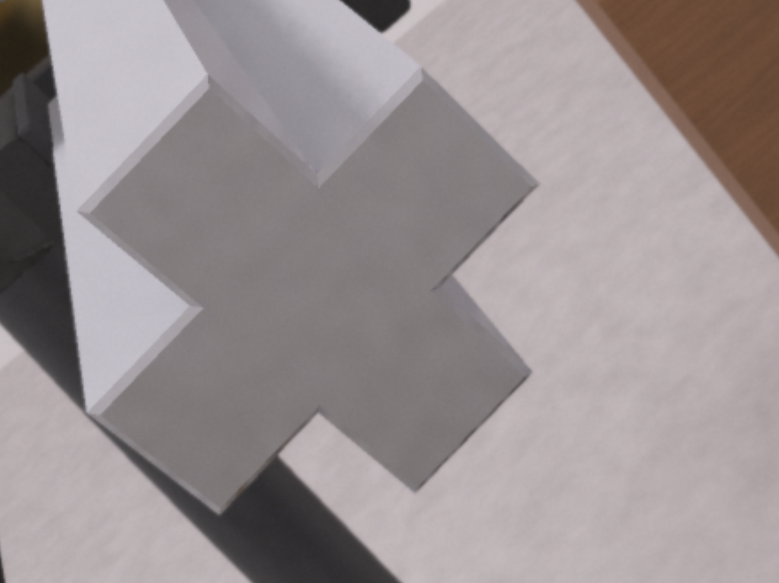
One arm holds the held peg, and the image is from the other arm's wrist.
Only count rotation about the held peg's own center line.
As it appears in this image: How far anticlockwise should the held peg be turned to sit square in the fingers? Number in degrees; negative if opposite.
-5
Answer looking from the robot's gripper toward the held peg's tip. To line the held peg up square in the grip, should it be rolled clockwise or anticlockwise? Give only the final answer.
Anticlockwise
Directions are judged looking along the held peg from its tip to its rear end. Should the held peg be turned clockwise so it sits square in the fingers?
Yes
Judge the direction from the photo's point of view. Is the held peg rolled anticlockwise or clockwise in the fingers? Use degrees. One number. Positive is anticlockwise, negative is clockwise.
+5
